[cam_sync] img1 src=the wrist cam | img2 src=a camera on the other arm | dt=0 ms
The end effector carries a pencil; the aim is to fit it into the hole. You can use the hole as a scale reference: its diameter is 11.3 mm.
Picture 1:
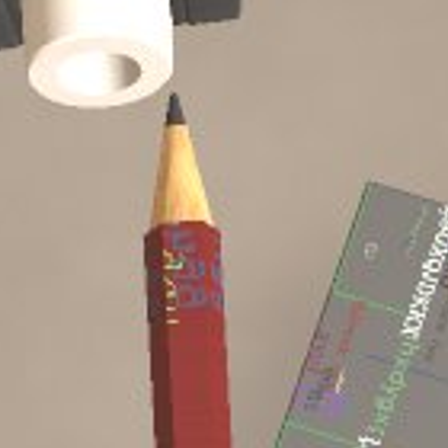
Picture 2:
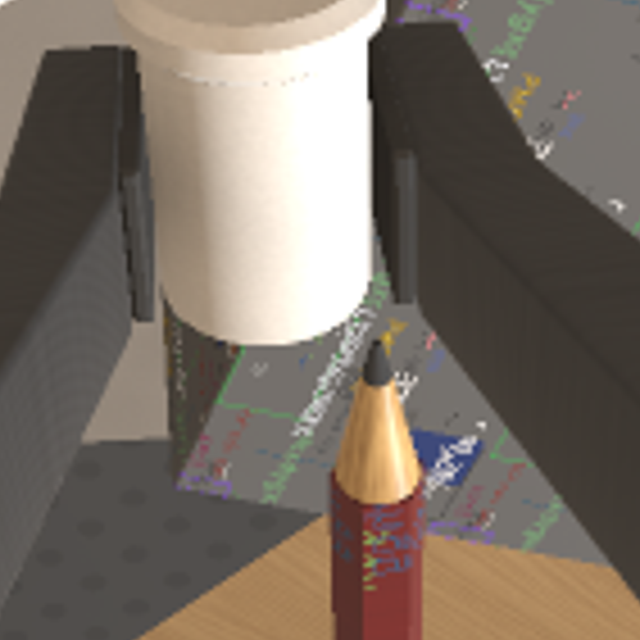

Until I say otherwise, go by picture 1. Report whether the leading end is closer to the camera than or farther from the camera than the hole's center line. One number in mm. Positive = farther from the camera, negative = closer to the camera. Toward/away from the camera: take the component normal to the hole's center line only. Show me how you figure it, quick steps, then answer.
Picture 1: leading end at x=173, y=95, hole at x=99, y=74
Picture 2: leading end at x=376, y=342, hole at x=265, y=273
Let g be the gap along the axis, d the offset away from picture 1's camera, and s the offset to the right in picture 1
s ≈ 9.5 mm
In picture 1 it looks 2.9 mm out along the axis: 0.9 g + 0.44 d - 0.02 s = 2.9
In picture 2 it looks 6.9 mm out along the axis: 0.74 g - 0.67 d - 0.09 s = 6.9
Solving: g = 5.9 mm, d = -5.1 mm
Answer: -5.1
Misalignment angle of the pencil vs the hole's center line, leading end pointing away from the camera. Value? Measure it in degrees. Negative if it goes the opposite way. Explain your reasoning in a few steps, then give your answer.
If it were straight, the pencil would be seen about 65° from end-on
It's seen about 65° from end-on
Its rear end leans 65 - 65 = 0°
Answer: 0
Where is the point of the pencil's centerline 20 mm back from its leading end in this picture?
x=182, y=251
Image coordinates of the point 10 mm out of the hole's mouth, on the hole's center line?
x=103, y=149
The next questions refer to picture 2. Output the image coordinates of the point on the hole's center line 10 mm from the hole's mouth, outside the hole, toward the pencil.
x=269, y=349
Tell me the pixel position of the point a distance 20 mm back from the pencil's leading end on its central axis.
x=376, y=485
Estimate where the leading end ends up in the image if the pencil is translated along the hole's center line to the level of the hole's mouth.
x=376, y=296
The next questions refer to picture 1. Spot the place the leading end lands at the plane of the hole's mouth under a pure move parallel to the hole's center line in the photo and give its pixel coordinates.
x=171, y=48
